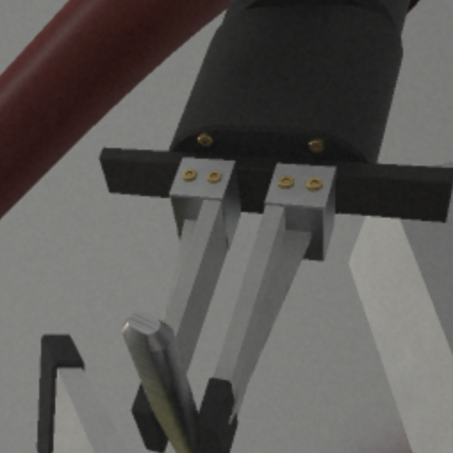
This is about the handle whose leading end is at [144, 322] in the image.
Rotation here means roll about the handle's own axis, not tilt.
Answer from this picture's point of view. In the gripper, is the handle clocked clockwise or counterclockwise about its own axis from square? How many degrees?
18° clockwise
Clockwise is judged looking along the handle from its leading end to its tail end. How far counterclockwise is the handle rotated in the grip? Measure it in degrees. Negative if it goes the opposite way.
-18
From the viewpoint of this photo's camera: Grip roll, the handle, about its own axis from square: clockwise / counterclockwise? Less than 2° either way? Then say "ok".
clockwise
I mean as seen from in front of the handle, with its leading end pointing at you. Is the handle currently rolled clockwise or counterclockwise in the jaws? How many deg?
18° clockwise
